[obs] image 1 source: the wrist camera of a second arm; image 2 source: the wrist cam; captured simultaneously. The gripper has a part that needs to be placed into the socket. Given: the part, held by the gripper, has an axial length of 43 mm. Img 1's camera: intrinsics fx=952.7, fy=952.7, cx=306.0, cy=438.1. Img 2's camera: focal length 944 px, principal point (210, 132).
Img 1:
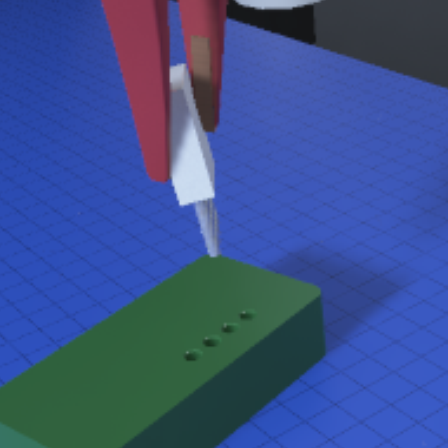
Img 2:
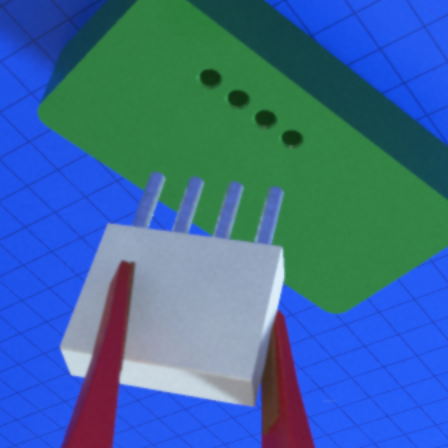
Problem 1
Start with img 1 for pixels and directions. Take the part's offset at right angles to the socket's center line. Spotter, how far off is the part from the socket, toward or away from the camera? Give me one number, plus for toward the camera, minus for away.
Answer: -4.9 mm

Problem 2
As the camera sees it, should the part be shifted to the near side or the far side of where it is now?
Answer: the near side

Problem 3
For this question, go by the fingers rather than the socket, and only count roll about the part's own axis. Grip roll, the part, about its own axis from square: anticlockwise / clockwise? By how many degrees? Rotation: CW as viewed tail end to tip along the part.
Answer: 28 degrees anticlockwise

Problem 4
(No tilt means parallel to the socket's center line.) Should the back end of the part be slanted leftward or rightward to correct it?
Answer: It should be slanted rightward.

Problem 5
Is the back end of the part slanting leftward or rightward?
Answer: It slants leftward.

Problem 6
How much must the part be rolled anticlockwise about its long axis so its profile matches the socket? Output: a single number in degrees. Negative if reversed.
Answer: -44

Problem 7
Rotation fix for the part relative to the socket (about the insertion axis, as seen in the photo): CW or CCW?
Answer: CW

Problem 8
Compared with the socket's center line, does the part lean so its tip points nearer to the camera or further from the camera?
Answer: Nearer

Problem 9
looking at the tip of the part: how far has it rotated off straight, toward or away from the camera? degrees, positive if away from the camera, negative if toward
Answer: -9°

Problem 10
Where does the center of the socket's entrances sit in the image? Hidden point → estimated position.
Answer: (221, 334)

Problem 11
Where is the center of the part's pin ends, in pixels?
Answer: (215, 239)

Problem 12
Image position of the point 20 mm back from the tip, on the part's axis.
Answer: (193, 168)

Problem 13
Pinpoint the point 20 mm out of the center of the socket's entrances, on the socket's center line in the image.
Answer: (211, 273)

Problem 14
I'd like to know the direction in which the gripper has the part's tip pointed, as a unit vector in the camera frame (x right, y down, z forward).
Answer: [0.23, 0.83, 0.52]

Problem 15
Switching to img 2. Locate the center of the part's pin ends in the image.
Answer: (215, 184)

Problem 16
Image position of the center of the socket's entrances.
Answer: (251, 109)

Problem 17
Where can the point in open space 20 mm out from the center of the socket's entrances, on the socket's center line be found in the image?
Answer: (244, 169)

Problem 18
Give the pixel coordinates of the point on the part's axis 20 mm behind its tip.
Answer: (190, 266)

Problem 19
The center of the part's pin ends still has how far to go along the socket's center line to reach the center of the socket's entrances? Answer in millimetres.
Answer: 27.5 mm

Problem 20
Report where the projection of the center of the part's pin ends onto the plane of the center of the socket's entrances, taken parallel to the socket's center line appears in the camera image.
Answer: (227, 100)

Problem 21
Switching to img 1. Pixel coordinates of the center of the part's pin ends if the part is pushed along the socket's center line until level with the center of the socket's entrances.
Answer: (228, 323)

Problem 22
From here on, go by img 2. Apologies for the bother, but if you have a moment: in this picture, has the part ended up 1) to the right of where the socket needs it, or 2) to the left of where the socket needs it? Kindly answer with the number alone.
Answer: 2

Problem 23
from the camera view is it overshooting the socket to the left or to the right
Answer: to the left

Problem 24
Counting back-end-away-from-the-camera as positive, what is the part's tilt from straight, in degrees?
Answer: 9 degrees
